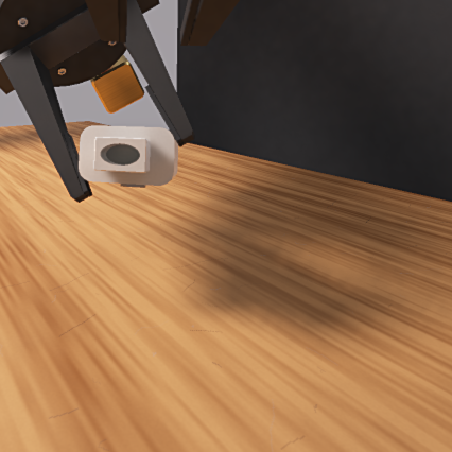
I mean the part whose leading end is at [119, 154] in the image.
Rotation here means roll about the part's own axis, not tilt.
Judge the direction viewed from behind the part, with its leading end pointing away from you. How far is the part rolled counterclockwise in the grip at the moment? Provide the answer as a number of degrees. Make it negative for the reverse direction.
31
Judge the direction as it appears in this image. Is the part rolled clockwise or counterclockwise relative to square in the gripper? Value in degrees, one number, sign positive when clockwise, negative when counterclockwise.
31
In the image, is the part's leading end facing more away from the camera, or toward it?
Toward
